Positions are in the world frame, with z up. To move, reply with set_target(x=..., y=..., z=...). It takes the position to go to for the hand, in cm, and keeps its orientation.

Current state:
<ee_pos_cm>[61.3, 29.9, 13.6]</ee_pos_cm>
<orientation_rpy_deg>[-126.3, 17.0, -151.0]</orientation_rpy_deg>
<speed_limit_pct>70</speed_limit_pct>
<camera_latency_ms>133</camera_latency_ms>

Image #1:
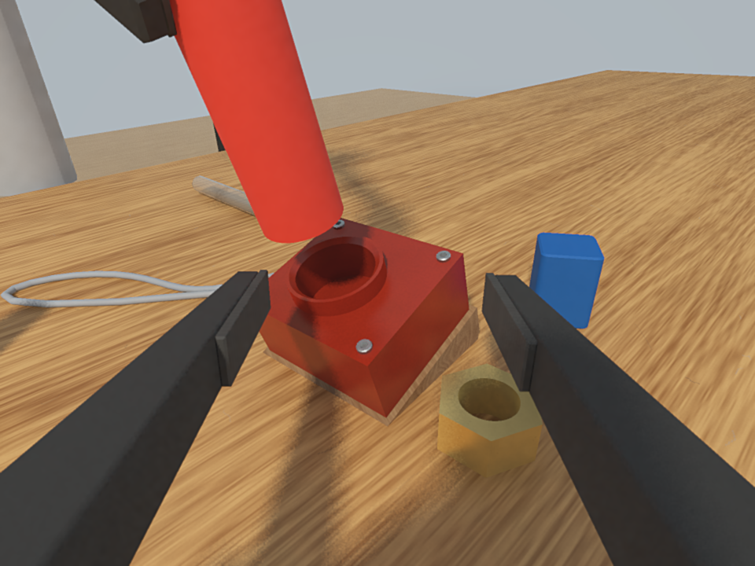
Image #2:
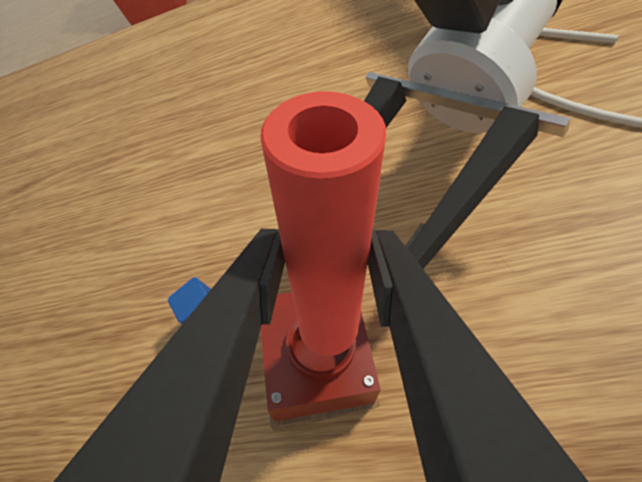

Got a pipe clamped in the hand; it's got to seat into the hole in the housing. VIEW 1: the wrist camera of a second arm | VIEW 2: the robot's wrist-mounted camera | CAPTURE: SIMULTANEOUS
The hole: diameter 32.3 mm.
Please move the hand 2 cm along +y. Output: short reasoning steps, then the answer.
Now at [61.3, 29.9, 13.6]
Move by [0.0, 2.0, 0.0]
x: 61.3 + 0.0 = 61.3
y: 29.9 + 2.0 = 31.9
z: 13.6 + 0.0 = 13.6
=> set_target(x=61.3, y=31.9, z=13.6)
